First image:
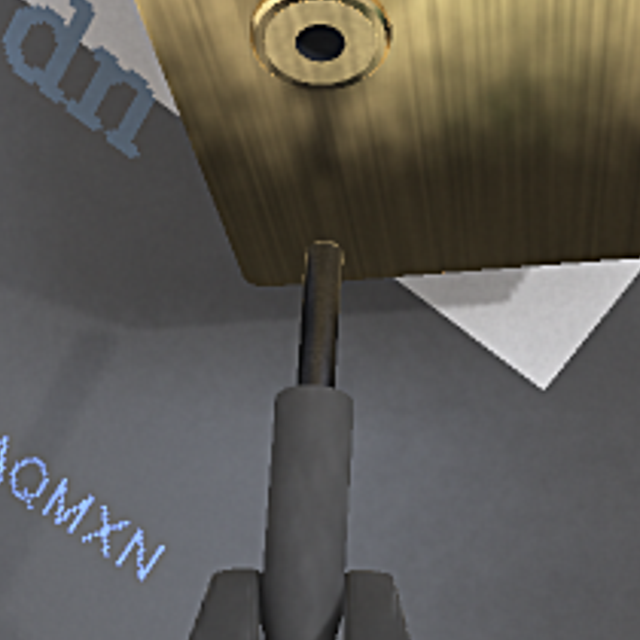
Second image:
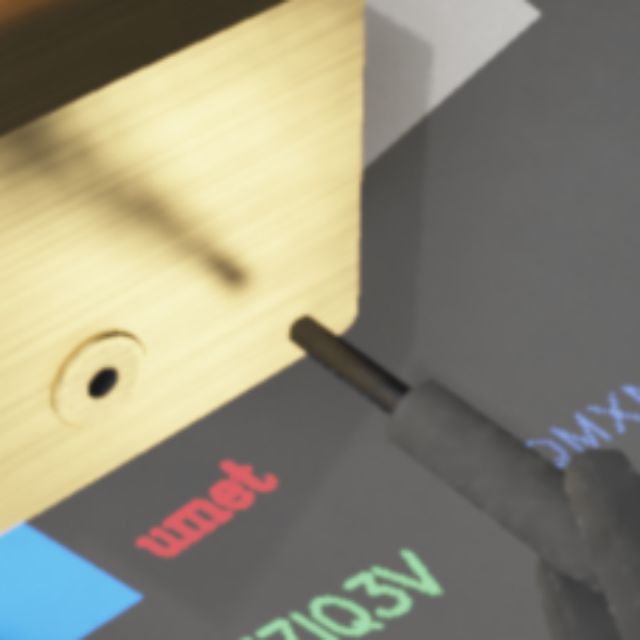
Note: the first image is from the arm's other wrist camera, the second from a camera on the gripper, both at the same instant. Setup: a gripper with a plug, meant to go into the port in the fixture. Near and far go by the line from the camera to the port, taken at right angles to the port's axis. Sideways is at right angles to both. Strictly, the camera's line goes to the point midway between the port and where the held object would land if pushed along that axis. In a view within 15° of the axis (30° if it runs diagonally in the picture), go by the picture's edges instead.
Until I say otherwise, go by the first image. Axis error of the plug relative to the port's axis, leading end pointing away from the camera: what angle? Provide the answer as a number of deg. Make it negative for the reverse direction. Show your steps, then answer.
If it were straight, the plug would be seen about 55° from end-on
It's seen about 59° from end-on
Its back end leans 59 - 55 = 4° farther from the camera, so its leading end points closer to the camera
Final answer: -4
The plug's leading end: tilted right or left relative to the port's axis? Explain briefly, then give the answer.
Leading end at (324, 247)
30 mm back along its center line: (307, 510)
If it were straight, that would be at (319, 504)
The difference has a component of 12.0 px left
At about 9.84 px/mm, that's 12.0 / 9.84 = 1.2 mm
Its back end leans asin(1.2 / 30) = 2° that way, so its leading end points right
Final answer: Right
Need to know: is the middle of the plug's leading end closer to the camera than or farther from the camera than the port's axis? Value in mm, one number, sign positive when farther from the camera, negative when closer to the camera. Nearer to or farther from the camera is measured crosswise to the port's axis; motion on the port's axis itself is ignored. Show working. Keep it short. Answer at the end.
The first image: leading end at (324, 247), port at (320, 43)
The second image: leading end at (296, 325), port at (102, 382)
Let g be the gap along the axis, d the offset away from the first image's camera, and s the offset to the right in the first image
s ≈ 0.8 mm
In the first image it looks 19.9 mm out along the axis: 0.73 g + 0.68 d = 19.9
In the second image it looks -20.6 mm across the axis (down is positive): -0.81 d - 0.59 s = -20.6
Solving: g = 4.1 mm, d = 24.8 mm
Final answer: 24.8
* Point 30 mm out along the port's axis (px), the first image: (314, 339)
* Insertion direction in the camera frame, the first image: [0.01, -0.95, 0.30]
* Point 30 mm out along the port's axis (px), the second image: (278, 550)
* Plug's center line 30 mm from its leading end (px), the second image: (501, 476)
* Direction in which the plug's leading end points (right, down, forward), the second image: [-0.60, -0.51, 0.62]
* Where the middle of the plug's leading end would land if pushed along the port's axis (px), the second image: (273, 308)
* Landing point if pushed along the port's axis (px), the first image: (325, 215)
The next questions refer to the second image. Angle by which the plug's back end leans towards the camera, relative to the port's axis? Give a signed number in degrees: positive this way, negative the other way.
-4
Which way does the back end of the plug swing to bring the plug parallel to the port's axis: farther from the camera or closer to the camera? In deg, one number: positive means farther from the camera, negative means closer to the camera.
-4
